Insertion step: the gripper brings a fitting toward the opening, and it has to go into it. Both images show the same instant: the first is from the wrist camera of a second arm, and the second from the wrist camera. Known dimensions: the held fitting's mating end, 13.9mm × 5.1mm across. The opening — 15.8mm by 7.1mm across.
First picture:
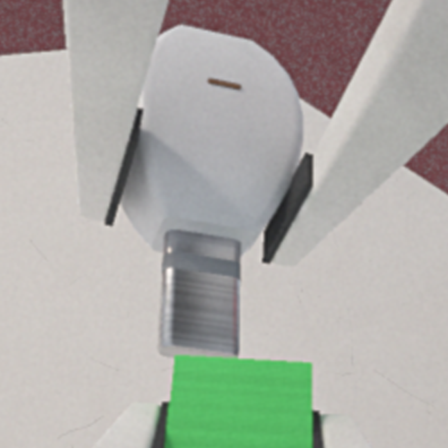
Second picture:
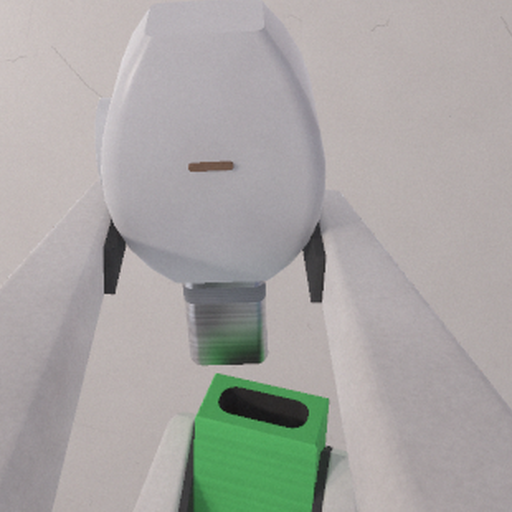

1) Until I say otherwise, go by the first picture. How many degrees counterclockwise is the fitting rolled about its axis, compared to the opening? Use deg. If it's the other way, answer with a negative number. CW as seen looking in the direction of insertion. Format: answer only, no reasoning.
16

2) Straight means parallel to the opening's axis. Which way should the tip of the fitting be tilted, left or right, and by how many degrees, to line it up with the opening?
Left, 2 degrees

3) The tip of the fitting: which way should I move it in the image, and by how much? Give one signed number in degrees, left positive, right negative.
2°

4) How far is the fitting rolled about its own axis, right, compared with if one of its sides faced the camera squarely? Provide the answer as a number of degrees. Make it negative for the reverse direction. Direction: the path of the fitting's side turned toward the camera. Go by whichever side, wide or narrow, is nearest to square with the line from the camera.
14

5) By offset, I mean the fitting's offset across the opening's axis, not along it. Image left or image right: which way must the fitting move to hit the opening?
Image right

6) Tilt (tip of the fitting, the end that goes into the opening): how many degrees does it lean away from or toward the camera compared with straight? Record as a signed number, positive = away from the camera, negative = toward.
7°

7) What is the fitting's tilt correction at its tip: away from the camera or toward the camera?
The tip needs 7° toward the camera.

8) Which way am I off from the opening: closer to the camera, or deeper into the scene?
Deeper into the scene.
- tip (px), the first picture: x=198, y=355
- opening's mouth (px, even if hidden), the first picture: x=242, y=376
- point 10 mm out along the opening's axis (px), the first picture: x=245, y=324
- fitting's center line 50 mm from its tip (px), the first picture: x=206, y=115
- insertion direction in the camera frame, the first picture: [-0.06, 0.84, -0.54]
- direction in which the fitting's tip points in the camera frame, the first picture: [-0.02, 0.90, -0.43]
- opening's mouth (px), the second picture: x=263, y=406
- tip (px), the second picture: x=229, y=354
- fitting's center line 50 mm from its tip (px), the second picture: x=211, y=110
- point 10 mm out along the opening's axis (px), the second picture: x=265, y=360
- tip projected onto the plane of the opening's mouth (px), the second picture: x=228, y=381
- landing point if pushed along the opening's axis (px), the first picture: x=195, y=386
